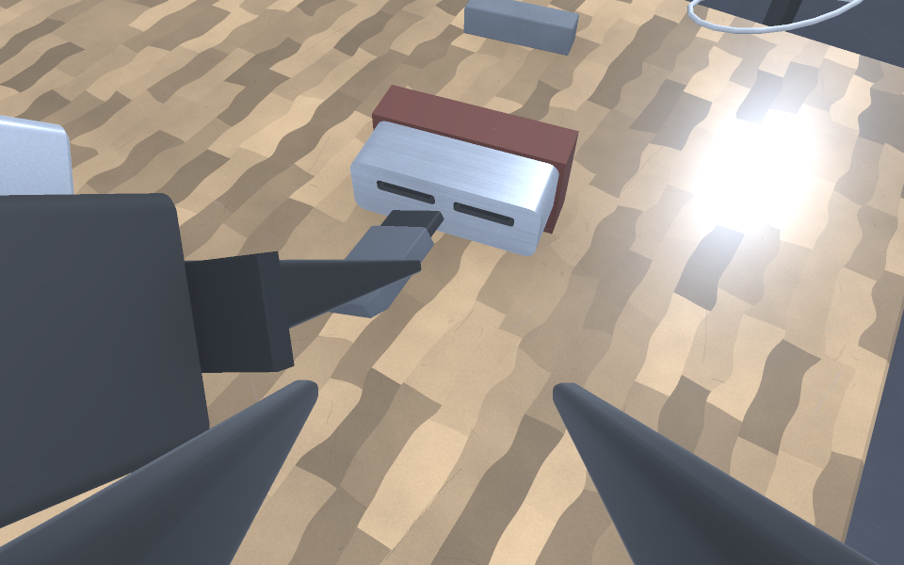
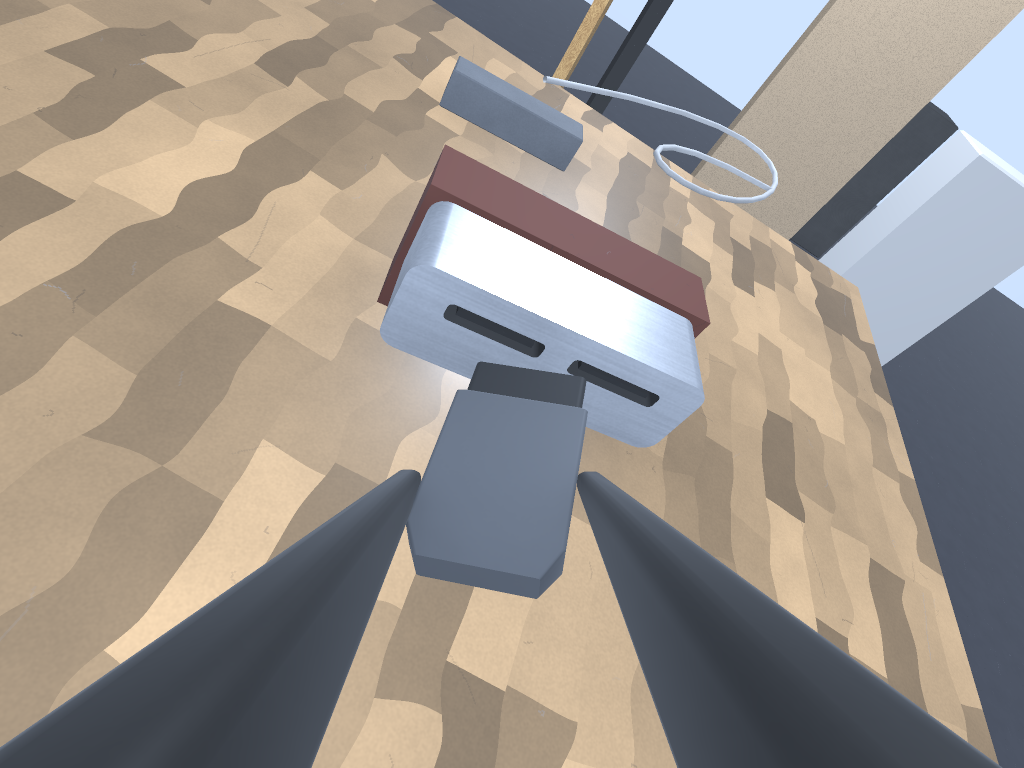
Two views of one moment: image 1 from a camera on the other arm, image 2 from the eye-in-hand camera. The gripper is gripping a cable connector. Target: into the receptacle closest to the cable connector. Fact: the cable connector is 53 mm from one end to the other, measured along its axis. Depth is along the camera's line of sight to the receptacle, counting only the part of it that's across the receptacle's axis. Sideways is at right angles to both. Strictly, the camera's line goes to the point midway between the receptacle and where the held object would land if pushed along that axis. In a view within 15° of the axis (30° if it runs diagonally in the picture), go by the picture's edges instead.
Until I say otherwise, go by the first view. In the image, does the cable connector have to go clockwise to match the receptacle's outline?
Yes.

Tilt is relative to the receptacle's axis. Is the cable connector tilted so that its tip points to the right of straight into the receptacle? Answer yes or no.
yes

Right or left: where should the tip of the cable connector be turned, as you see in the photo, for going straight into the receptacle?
left

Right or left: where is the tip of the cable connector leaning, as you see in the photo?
right

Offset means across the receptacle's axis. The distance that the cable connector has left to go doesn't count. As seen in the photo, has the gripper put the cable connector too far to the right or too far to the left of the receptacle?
It has put it too far to the right.

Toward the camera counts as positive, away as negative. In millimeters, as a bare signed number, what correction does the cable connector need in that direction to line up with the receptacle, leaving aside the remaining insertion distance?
-5.0
